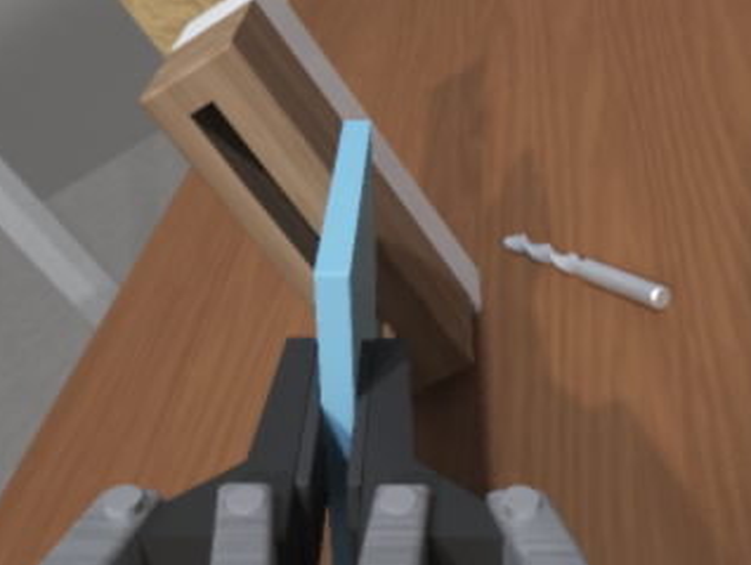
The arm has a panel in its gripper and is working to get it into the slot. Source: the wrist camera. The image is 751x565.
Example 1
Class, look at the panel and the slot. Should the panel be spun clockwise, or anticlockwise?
anticlockwise

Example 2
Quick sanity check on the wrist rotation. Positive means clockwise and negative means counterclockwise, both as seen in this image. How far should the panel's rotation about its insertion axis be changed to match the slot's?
-33°

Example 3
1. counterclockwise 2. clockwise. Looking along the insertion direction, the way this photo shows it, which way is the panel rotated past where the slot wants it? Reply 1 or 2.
2

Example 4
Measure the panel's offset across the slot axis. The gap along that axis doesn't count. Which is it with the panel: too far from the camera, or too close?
Too far from the camera, 1.9 mm.

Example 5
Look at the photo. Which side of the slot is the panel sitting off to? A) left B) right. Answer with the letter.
B
